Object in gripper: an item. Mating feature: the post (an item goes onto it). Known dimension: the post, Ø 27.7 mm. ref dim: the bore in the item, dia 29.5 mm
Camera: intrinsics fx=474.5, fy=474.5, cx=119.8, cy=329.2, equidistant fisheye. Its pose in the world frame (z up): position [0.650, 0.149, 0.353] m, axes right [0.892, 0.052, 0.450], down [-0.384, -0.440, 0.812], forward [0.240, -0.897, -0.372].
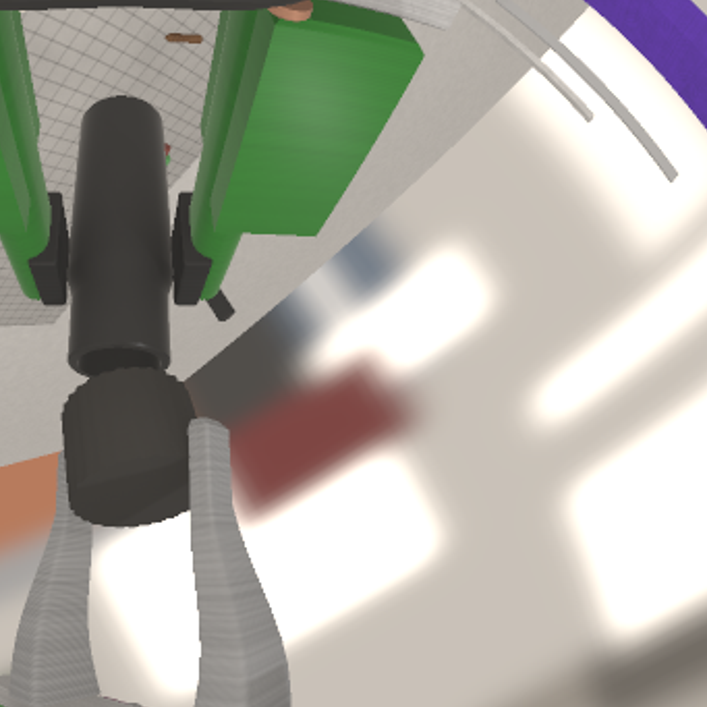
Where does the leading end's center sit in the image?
(126, 412)

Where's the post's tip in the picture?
(119, 365)

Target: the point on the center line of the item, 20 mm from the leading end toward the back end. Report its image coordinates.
(139, 478)

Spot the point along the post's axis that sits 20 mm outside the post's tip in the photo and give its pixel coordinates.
(118, 438)

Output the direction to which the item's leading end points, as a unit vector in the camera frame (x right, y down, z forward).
[-0.14, -0.66, 0.74]

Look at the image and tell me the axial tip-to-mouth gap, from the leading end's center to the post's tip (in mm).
13.1 mm

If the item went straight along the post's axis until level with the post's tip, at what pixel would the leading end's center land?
(126, 365)

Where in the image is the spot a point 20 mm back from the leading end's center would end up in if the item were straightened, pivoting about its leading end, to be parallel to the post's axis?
(125, 489)

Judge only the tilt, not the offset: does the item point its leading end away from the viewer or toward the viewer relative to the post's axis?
away

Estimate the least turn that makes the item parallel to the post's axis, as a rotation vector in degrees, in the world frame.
[20, -8, 10]

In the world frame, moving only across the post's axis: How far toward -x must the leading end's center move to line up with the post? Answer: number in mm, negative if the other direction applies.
1.8

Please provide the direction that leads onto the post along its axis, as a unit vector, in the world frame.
[0.46, 0.00, -0.89]

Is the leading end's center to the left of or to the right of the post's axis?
right

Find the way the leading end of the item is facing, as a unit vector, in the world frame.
[0.30, -0.38, -0.87]

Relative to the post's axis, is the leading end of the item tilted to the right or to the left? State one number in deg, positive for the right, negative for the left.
-9

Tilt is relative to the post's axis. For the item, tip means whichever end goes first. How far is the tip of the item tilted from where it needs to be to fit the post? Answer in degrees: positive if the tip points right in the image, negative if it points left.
-9°
